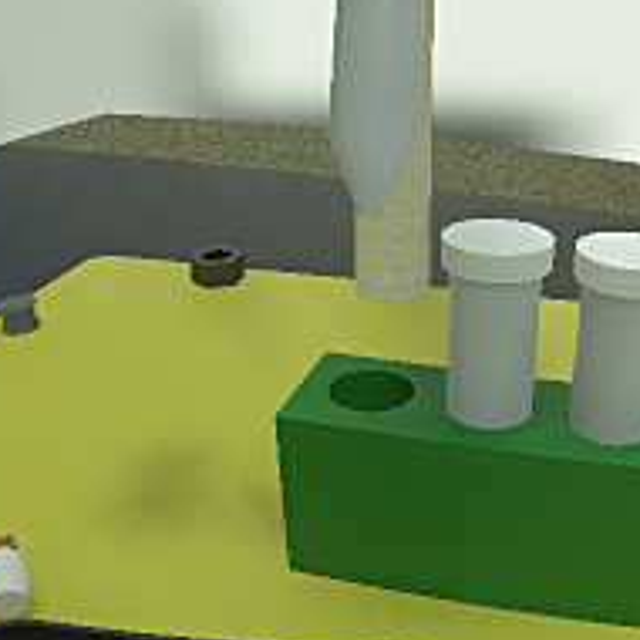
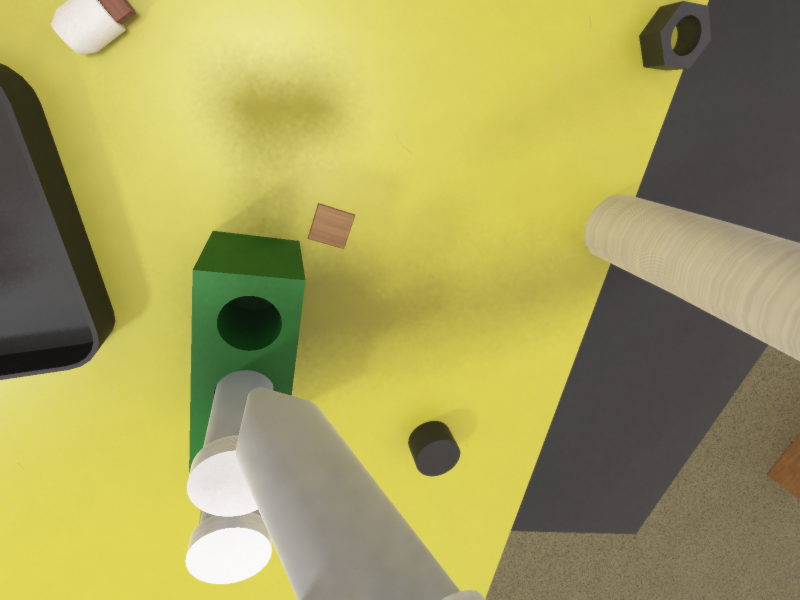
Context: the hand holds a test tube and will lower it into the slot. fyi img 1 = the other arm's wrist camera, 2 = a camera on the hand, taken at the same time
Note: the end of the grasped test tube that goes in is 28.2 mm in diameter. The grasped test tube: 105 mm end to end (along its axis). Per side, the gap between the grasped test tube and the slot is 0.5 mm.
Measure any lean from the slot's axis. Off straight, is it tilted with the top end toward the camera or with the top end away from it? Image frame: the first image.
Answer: Top away
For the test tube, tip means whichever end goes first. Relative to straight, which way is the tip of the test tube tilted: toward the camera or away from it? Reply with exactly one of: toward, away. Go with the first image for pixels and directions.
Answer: toward
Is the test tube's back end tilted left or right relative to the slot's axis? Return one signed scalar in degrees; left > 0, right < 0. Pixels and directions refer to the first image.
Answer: -2
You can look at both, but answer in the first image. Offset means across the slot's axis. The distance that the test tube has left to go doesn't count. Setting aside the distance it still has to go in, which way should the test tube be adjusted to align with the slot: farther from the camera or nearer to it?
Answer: Nearer
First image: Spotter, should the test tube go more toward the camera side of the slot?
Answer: Yes
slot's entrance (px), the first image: (371, 389)
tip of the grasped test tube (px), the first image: (369, 216)
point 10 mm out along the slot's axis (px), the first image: (370, 363)
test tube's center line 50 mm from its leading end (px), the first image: (376, 60)
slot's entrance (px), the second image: (250, 324)
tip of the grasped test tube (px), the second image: (257, 395)
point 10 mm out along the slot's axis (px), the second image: (248, 334)
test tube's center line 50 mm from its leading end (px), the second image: (315, 493)
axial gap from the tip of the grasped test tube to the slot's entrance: 59 mm
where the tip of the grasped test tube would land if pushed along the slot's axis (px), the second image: (262, 321)
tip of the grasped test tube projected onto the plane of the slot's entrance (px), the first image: (371, 381)
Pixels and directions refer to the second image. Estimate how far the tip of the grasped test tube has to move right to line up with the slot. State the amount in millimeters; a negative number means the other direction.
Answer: -6
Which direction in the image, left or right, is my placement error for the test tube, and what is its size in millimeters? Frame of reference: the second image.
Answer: Right, 6 mm
